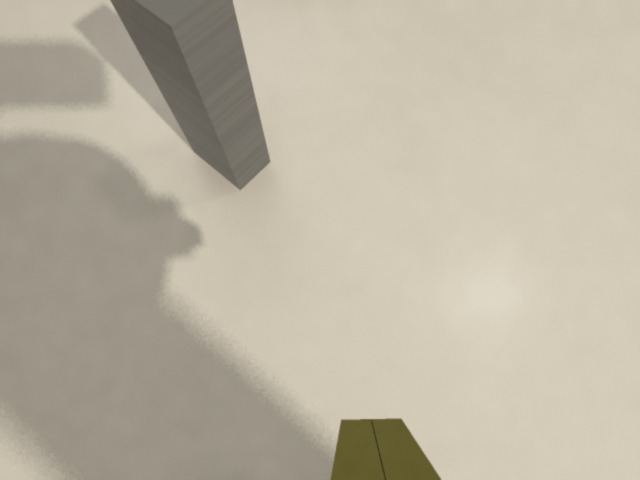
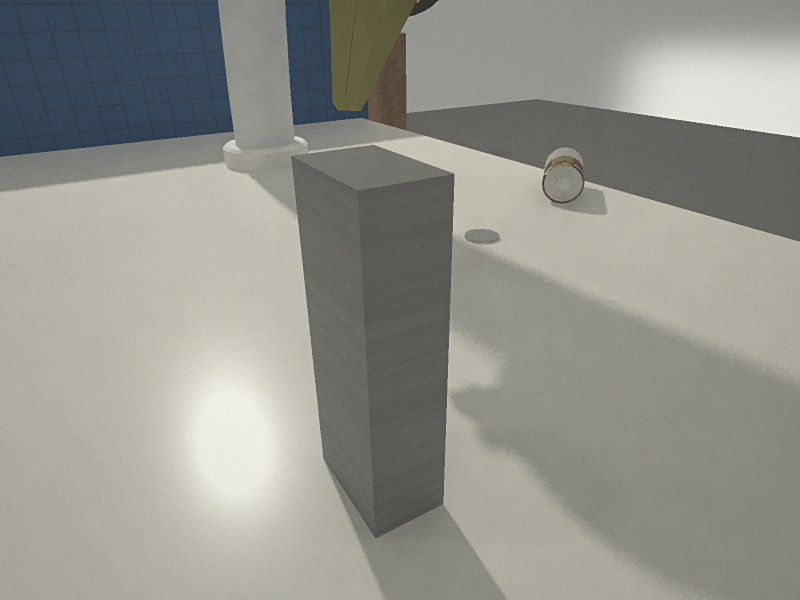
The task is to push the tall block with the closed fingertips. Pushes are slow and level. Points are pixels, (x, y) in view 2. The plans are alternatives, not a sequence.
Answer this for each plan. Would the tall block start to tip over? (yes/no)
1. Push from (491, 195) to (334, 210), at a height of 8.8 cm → yes
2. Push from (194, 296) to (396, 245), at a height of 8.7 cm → yes
